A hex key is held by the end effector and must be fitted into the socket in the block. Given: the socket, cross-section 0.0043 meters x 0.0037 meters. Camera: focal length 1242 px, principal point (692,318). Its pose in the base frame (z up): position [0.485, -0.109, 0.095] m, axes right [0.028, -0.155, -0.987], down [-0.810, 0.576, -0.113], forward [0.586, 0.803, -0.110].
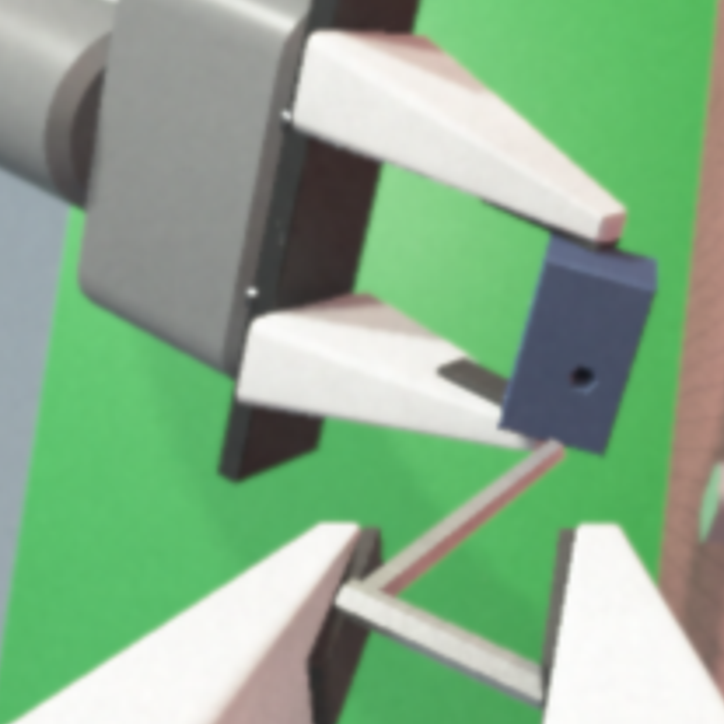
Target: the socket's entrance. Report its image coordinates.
(582,379)

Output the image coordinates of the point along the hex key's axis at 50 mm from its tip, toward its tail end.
(397,575)

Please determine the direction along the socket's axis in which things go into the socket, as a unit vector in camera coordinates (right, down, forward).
[-0.03, -0.35, 0.94]

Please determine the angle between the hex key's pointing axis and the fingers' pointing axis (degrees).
19°

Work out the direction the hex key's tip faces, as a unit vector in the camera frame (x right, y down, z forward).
[0.22, -0.15, 0.96]

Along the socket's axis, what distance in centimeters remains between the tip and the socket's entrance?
2.81 cm

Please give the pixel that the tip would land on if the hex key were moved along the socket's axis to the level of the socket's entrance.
(566,374)

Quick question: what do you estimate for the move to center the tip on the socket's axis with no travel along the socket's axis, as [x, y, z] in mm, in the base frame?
[-0.4, 0.4, -2.7]

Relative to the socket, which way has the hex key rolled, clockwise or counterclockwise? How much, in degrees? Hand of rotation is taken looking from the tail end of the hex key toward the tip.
Can't tell exactly from this view: probably between 26° clockwise and 14° counterclockwise. A closer look or another angle would help.

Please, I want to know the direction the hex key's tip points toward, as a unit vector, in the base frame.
[0.69, 0.65, -0.30]

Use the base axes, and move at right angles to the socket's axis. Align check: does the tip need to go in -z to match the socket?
Yes

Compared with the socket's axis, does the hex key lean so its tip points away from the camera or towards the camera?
Away

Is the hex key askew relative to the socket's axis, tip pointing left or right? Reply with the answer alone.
Right

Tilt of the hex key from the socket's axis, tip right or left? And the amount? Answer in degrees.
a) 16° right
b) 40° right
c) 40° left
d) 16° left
a
